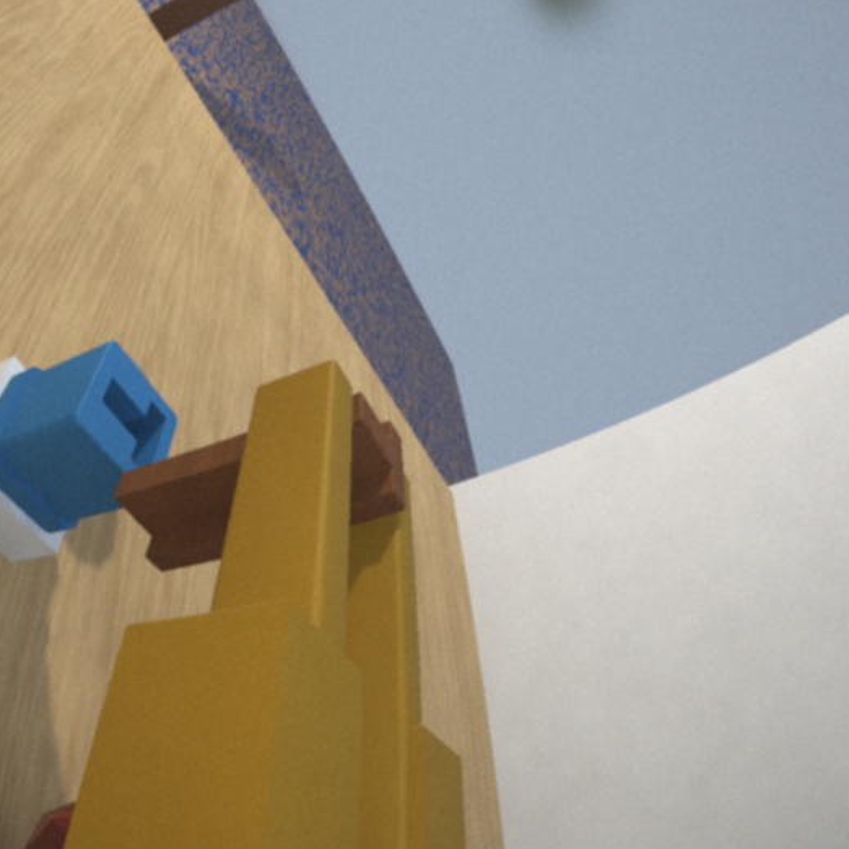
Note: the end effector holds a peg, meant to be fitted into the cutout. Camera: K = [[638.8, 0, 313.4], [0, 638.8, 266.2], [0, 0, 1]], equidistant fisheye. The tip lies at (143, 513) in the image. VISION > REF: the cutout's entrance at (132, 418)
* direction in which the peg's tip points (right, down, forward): [-0.88, 0.39, 0.26]
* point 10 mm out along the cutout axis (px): (165, 407)
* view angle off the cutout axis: 55°
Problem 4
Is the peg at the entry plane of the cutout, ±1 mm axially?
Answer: yes
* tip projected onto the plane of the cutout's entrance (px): (143, 513)
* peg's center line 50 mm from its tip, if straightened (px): (340, 456)
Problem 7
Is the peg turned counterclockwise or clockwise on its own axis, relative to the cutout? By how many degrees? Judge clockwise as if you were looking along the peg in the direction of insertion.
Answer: clockwise, 3°
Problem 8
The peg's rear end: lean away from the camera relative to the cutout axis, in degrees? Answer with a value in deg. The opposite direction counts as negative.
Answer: 0
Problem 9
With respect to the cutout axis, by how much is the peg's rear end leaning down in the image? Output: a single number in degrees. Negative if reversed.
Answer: -1
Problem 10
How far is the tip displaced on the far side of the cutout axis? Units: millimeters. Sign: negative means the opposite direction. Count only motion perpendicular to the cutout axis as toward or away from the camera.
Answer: -8.3
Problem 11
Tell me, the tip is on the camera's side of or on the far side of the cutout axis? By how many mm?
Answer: camera's side, 8.3 mm
